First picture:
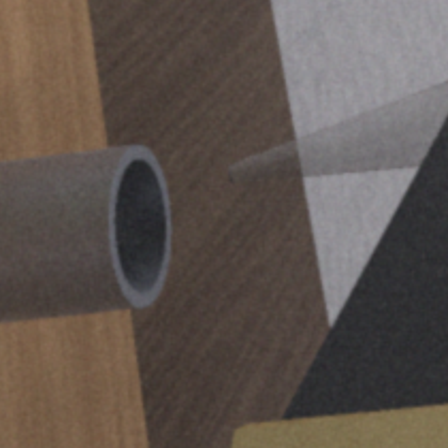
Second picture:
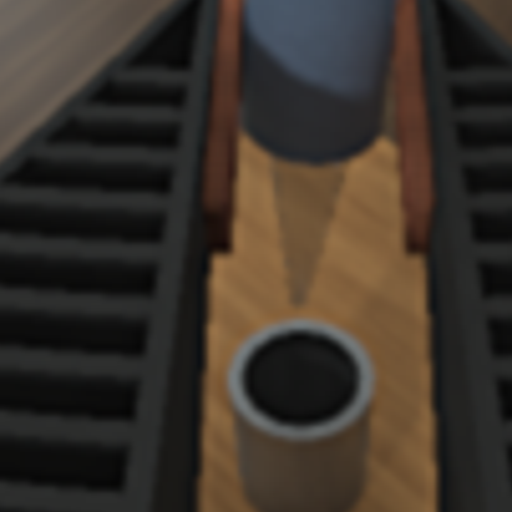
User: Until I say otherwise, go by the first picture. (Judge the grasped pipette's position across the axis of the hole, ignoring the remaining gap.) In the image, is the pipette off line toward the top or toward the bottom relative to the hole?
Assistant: Toward the top

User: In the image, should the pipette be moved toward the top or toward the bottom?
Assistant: Bottom

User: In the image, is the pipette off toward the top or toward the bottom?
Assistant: Top

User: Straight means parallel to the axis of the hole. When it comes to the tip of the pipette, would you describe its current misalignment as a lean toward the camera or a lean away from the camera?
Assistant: Toward

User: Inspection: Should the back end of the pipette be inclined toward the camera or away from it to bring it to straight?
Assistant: The back end should be inclined 9° toward the camera.

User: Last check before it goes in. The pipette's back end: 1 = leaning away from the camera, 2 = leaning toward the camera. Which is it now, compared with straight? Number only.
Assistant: 1

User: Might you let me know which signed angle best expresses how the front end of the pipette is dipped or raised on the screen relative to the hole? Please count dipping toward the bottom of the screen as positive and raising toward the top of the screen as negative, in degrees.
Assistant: +6°

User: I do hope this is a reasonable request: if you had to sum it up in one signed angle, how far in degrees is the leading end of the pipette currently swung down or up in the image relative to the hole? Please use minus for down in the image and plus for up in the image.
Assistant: -6°

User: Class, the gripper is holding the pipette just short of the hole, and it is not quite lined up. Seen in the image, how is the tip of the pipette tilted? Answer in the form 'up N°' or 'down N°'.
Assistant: down 6°

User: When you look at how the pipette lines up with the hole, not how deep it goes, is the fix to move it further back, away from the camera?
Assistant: No
